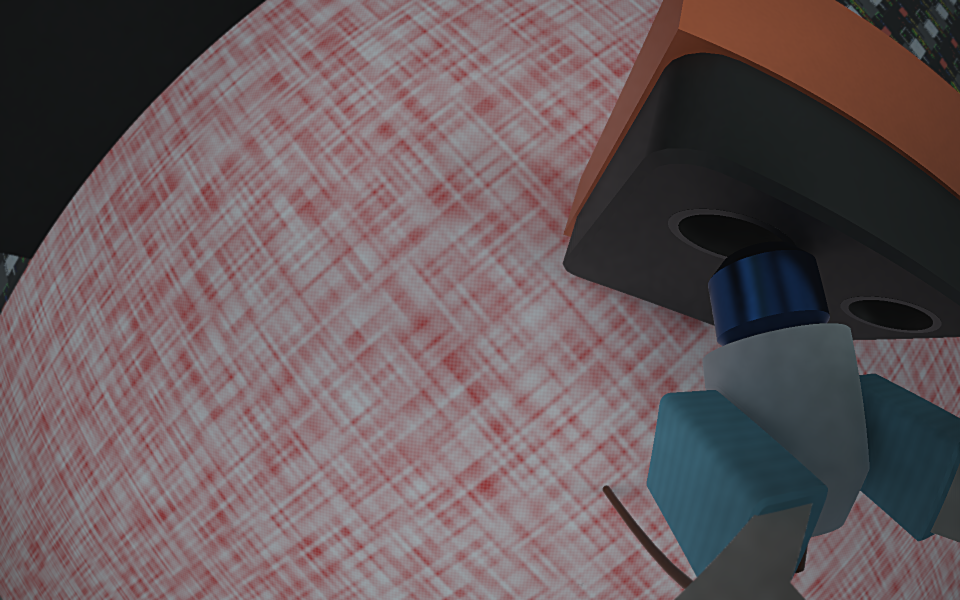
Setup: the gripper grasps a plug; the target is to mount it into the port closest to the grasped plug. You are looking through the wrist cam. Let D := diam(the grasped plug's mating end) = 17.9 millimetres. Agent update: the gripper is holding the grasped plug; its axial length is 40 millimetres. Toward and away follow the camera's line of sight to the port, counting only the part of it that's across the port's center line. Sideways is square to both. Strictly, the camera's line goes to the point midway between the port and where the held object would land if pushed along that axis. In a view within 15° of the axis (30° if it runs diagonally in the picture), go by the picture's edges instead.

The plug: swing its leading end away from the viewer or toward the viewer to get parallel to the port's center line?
Toward

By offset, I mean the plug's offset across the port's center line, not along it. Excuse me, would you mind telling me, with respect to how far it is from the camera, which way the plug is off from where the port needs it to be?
Too near the camera

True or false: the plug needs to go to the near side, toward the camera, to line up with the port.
False

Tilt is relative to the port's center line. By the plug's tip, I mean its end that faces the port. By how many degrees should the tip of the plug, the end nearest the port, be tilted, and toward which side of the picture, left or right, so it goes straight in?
24° to the right
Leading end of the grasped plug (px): (758, 259)
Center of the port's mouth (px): (732, 239)
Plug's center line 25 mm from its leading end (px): (787, 424)
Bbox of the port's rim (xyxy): [678, 214, 787, 261]
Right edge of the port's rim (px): (786, 253)
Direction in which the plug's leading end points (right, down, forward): [0.00, -0.94, 0.35]
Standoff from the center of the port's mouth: 3 mm
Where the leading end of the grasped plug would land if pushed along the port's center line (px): (762, 243)
